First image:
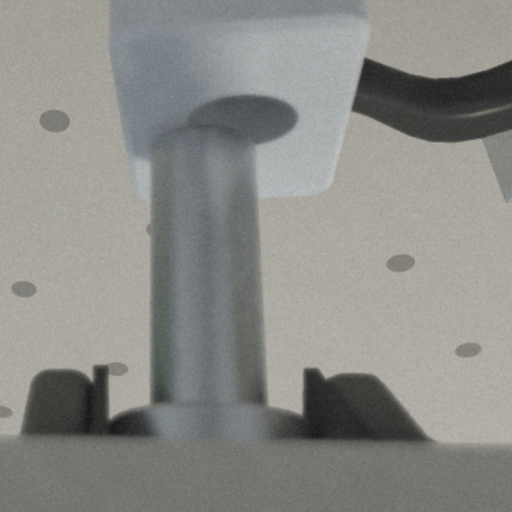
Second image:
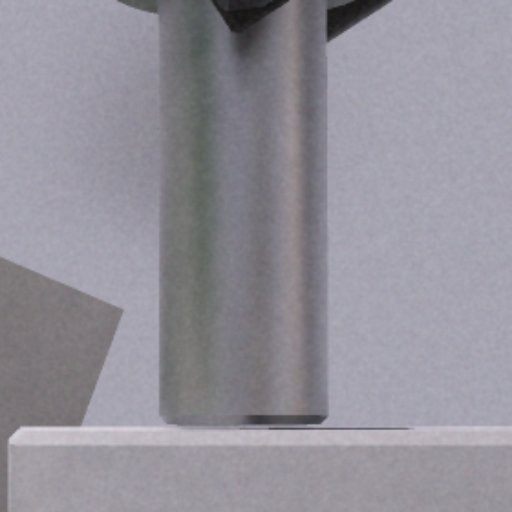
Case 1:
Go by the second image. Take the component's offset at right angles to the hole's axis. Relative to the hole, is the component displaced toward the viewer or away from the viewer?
Away from the viewer

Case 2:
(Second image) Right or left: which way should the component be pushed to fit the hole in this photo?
It should be pushed to the right.

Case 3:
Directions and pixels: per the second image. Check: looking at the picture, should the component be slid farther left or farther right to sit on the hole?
Farther right

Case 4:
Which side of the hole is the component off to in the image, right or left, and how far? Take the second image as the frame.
Left, 6.1 mm
